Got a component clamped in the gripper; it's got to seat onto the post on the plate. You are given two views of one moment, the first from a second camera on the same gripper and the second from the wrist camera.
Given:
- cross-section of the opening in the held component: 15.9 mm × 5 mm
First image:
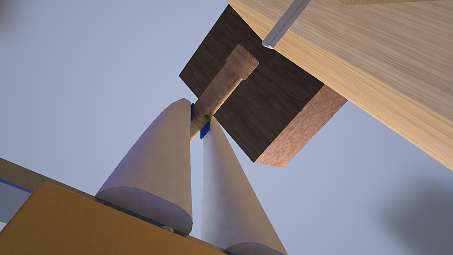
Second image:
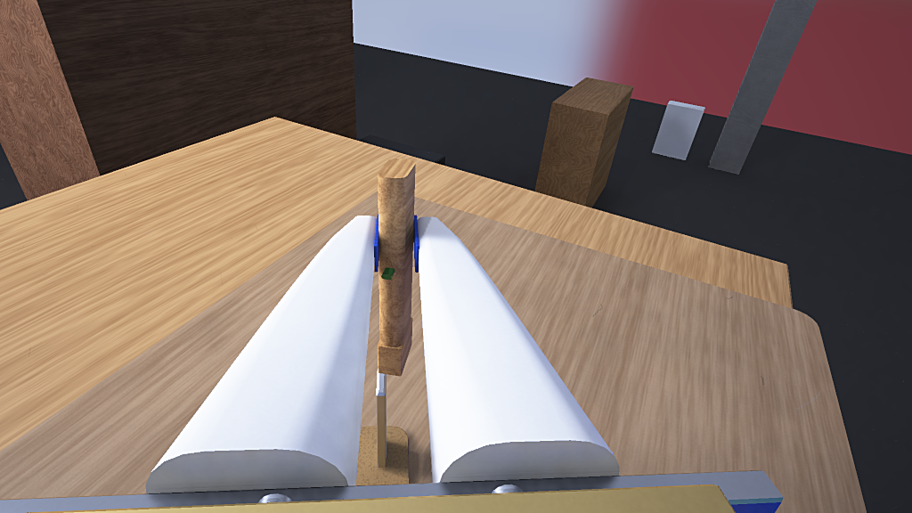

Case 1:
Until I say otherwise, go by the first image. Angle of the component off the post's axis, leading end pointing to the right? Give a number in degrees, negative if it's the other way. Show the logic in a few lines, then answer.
Leading end at (248, 52)
50 mm back along its center line: (201, 111)
If it were straight, that would be at (201, 114)
The difference has a component of 1.5 px to the left
At about 1.47 px/mm, that's 1.5 / 1.47 = 1.0 mm
Its back end leans asin(1.0 / 50) = 1° that way, so its leading end points to the right
Answer: 1
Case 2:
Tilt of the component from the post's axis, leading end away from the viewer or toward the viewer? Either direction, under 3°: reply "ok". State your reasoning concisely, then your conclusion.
If it were straight, the component would be seen about 88° from end-on
It's seen about 93° from end-on
Its back end leans 93 - 88 = 5° away from the viewer, so its leading end points toward the viewer
Answer: toward
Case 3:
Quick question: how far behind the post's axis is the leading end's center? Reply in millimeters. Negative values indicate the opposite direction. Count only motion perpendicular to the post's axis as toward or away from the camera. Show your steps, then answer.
The first image: leading end at (248, 52), post at (266, 46)
The second image: leading end at (395, 358), post at (381, 379)
Let g be the gap along the axis, d the offset away from the first image's camera, and s the offset to the right in the first image
s ≈ -6.2 mm
In the first image it looks 9.3 mm out along the axis: 0.99 g + 0.1 d = 9.3
In the second image it looks 8.3 mm out along the axis: 0.66 g + 0.72 d - 0.2 s = 8.3
Solving: g = 9.3 mm, d = 1.3 mm
Answer: 1.3
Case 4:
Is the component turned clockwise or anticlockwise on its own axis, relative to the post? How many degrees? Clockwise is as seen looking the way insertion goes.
clockwise, 13°
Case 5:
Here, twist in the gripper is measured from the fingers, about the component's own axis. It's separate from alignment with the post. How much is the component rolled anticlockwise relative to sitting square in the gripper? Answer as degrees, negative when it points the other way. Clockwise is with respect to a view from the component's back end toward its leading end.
-13
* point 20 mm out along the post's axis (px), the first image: (245, 73)
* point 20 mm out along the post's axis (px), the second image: (381, 344)
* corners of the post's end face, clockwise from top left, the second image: (379, 367), (384, 367), (383, 392), (378, 392)
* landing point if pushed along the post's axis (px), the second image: (395, 373)
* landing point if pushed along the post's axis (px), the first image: (258, 40)
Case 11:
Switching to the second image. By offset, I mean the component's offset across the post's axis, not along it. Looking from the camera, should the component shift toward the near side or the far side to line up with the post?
Near side
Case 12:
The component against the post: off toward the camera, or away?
away
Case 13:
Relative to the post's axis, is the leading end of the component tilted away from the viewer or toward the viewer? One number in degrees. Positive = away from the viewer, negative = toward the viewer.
-5
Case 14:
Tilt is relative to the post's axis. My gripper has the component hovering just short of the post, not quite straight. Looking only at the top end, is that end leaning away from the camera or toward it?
Away from the camera.
